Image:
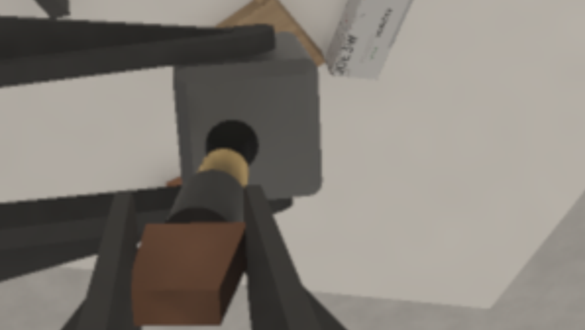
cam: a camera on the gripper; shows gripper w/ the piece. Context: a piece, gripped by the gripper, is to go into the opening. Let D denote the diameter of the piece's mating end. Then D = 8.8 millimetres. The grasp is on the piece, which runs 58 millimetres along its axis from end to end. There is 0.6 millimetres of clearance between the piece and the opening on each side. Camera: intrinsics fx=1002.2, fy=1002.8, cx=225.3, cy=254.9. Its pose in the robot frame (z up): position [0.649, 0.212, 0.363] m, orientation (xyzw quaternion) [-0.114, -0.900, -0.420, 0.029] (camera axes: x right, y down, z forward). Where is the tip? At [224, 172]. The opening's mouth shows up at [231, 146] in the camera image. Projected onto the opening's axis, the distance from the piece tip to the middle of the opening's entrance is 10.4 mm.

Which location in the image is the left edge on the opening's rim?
[205, 150]
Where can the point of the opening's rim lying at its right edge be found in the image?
[258, 141]
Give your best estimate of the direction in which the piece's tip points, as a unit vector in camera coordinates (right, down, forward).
[0.11, -0.36, 0.93]
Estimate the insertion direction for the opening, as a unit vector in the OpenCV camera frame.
[-0.04, -0.36, 0.93]
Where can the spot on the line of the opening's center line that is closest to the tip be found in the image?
[234, 161]
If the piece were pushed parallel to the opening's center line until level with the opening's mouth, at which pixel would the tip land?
[222, 157]
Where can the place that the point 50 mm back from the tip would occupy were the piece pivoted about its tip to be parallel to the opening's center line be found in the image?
[240, 281]
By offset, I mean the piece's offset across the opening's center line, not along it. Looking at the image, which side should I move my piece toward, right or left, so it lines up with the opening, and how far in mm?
Right, 2 mm
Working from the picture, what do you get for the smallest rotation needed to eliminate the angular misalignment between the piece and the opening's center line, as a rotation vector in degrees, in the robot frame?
[-2, -7, -4]
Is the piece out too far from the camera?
Yes
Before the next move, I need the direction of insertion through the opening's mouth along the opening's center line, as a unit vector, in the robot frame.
[0.00, 0.48, -0.88]
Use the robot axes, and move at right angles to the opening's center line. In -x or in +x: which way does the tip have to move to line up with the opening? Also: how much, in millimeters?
-x, 2 mm
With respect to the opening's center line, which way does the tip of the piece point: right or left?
right
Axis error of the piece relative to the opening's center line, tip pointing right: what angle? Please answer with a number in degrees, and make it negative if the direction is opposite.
8.4
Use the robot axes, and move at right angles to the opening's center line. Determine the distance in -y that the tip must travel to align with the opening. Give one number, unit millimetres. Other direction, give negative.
1
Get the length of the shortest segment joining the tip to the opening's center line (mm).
3 mm
